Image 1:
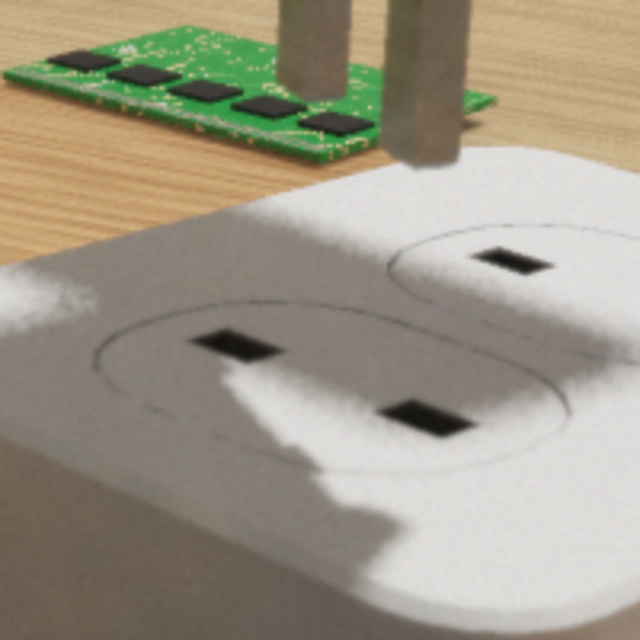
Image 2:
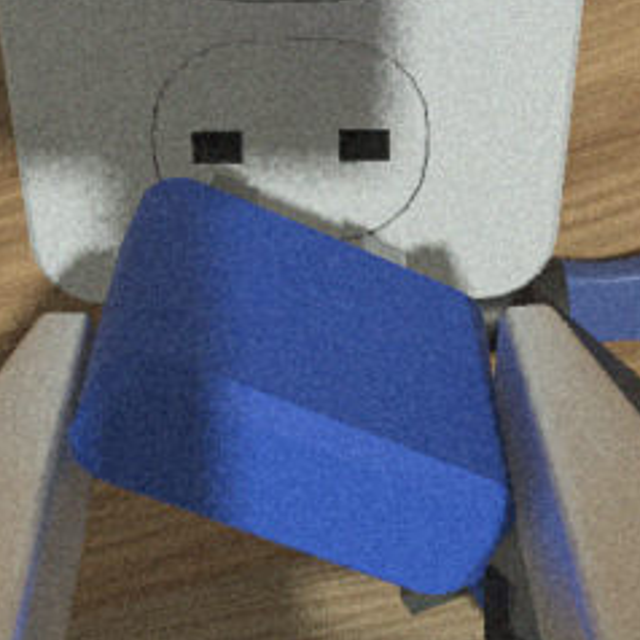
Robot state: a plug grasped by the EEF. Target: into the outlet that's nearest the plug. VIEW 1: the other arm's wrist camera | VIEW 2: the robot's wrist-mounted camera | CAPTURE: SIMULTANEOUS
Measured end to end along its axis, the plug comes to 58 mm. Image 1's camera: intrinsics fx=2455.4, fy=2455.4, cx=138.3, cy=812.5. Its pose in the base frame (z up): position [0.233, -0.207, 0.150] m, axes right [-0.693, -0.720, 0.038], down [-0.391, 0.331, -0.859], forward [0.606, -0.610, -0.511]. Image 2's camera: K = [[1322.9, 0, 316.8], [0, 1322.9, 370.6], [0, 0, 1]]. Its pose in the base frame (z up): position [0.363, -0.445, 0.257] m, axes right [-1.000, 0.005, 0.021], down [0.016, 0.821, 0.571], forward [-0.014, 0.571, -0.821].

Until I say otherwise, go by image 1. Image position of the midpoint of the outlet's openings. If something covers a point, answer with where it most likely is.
(328, 381)
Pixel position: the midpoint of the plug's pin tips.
(361, 126)
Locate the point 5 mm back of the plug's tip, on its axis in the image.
(365, 62)
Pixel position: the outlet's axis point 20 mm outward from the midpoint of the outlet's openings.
(347, 148)
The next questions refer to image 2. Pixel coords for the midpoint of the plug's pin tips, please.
(306, 222)
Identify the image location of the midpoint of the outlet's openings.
(291, 146)
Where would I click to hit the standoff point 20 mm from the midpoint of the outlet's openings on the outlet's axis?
(291, 209)
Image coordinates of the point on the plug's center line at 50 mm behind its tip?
(298, 449)
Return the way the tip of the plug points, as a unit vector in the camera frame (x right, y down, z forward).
[0.01, -0.57, 0.82]
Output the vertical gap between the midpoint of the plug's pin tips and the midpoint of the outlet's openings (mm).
22.4 mm
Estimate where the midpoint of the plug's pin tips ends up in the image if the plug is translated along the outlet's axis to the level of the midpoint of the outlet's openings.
(304, 151)
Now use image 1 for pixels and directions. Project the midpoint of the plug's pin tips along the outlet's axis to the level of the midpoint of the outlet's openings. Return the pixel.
(339, 389)
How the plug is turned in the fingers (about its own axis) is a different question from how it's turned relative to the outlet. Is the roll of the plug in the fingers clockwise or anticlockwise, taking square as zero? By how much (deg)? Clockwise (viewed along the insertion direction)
Clockwise, 25°
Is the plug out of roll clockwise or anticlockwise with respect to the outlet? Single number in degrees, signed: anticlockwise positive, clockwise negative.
-25
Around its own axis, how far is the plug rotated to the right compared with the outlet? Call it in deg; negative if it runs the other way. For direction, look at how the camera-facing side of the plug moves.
-25
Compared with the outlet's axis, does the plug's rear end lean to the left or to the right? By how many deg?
Left, 1°
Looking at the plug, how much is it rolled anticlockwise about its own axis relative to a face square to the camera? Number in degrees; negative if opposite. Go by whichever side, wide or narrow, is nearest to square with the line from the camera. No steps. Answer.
24
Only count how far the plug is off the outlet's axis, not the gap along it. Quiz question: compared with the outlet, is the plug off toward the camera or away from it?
Toward it
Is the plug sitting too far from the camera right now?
No
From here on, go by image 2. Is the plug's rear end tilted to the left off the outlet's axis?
Yes
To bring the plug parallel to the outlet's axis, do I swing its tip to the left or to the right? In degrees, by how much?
Left, 2°
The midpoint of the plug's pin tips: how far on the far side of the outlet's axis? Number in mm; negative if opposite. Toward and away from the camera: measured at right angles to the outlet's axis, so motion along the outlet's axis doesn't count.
0.8
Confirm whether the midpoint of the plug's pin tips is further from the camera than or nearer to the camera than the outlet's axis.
Further
